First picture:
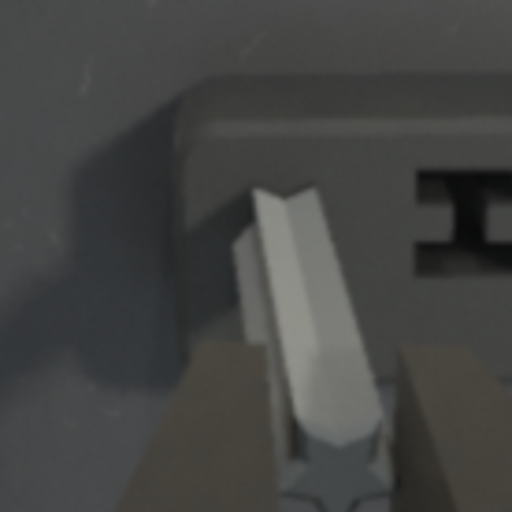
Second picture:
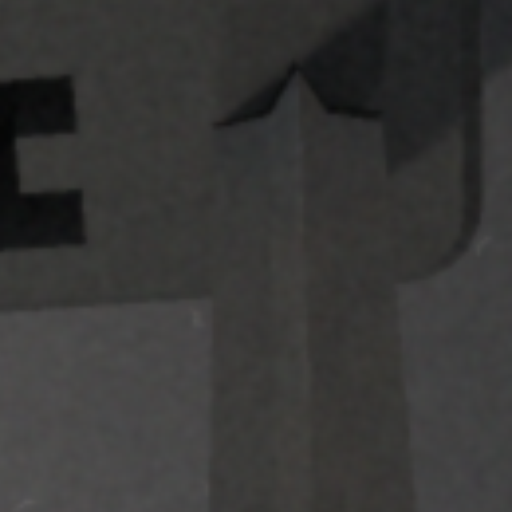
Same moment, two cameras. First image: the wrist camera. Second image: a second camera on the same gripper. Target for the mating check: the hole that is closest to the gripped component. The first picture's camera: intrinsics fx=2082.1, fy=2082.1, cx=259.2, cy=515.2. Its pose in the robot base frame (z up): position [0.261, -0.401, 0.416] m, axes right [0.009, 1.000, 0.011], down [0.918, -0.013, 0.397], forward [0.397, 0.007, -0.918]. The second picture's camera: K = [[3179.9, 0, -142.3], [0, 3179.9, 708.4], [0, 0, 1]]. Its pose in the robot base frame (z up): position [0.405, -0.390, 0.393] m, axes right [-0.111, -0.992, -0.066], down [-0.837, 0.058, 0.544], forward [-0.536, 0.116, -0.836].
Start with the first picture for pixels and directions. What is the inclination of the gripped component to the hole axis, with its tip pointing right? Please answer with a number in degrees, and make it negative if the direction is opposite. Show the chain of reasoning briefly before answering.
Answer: Tip at (282, 226)
50 mm back along its center line: (316, 375)
If it were straight, that would be at (295, 383)
The difference has a component of 21.5 px right
At about 11.64 px/mm, that's 21.5 / 11.64 = 1.8 mm
Its rear end leans asin(1.8 / 50) = 2° that way, so its tip points left
Answer: -2
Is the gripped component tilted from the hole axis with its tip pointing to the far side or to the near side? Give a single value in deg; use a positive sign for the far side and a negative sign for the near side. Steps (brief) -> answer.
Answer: If it were straight, the gripped component would be seen about 16° from end-on
It's seen about 15° from end-on
Its rear end leans 16 - 15 = 1° to the near side, so its tip points to the far side
Answer: +1
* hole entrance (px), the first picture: (283, 225)
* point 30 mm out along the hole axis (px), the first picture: (289, 311)
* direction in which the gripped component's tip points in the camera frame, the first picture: [-0.05, -0.38, 0.92]
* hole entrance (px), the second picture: (297, 144)
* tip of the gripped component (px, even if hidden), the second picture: (298, 145)
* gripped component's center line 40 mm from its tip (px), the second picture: (308, 446)
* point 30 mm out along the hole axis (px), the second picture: (323, 351)
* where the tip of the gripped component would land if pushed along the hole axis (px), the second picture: (298, 144)
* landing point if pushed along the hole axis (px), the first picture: (282, 225)
